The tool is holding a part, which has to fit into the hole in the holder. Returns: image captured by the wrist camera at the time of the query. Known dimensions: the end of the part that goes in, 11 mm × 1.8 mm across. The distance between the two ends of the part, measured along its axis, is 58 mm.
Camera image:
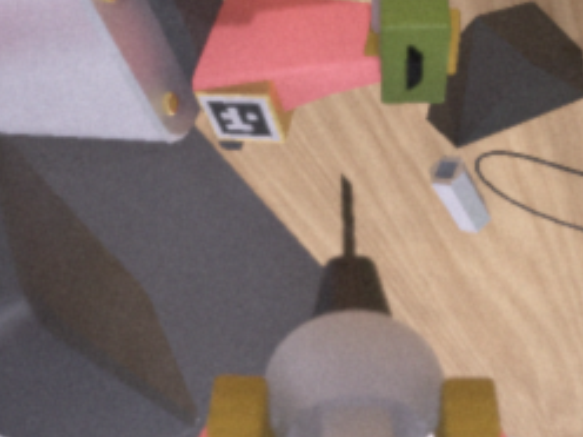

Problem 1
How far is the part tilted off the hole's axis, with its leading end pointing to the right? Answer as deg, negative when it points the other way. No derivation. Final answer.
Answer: -3

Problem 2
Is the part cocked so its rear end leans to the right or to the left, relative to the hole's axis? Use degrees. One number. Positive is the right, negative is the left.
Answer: 3

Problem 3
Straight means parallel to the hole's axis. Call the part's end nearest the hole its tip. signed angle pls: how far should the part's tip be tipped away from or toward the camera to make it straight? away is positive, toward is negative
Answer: -22°

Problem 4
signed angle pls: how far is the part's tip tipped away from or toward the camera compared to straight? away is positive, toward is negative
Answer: +22°

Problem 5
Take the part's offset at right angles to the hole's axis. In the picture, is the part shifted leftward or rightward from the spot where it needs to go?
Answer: It's shifted leftward.
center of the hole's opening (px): (414, 68)
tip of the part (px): (346, 201)
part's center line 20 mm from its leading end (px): (350, 296)
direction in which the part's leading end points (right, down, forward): [-0.03, -0.62, 0.79]
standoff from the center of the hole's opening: 0.0269 m
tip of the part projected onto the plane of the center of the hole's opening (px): (349, 64)
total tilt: 23°
